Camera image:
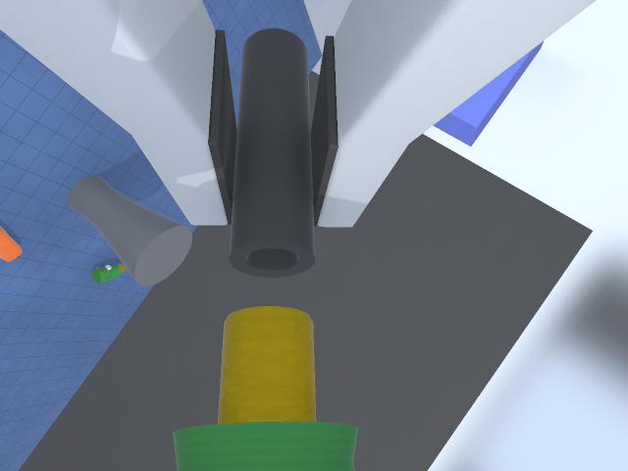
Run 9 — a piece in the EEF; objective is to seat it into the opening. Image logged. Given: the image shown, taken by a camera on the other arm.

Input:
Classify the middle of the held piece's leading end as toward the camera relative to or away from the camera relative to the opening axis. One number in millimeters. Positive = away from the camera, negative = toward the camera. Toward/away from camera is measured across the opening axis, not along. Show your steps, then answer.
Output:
Tip at [269, 320], opening at [272, 260]
Gap along the axis ≈ 17.3 mm
Pushed straight in, it lands at [271, 152]
Its miss has a component of 103.9 px toward the camera
Scale that way ≈ 4.1 px/mm
Offset = 103.9 / 4.1 = 25.3 mm
Final answer: -25.3

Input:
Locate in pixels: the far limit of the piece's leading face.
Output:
[269, 333]

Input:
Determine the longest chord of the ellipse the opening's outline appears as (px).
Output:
52

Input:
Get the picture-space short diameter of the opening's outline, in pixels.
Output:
22

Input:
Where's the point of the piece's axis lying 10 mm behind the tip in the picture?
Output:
[266, 454]

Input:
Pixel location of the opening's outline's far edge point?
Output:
[272, 271]

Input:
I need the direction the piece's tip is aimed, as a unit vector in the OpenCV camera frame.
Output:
[-0.03, -0.88, 0.47]

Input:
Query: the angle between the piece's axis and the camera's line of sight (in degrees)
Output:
72

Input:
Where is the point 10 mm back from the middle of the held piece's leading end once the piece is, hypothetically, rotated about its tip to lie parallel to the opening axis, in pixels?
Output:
[266, 454]

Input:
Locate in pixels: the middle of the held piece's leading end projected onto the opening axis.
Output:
[270, 381]
